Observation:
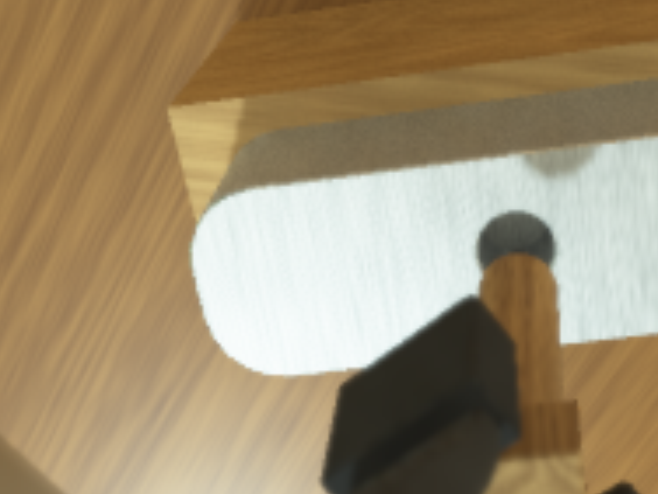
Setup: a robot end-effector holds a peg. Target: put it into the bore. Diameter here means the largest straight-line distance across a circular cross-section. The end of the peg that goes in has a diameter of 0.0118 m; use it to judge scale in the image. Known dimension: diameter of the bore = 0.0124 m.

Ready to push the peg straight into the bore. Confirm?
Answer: No. Tilt the peg's tail end 2° to the right and 3° further from the camera, pivoting on its tip. Then slide it straight in.

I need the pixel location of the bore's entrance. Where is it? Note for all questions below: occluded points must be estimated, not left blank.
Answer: (516, 250)

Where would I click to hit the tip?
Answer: (518, 289)

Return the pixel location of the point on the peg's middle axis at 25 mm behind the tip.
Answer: (515, 355)

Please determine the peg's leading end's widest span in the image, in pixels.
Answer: 62

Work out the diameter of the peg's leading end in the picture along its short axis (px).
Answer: 59

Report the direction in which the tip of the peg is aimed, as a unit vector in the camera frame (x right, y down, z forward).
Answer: [0.07, -0.48, 0.87]

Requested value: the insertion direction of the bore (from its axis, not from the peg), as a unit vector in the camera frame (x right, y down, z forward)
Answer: [0.02, -0.53, 0.85]

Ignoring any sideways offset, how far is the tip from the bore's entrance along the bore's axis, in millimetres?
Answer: 15.8 mm

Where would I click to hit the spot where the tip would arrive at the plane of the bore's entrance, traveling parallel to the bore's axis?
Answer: (514, 250)

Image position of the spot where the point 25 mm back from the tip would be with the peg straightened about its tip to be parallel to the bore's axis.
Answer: (524, 364)

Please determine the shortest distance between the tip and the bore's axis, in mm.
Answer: 0.2
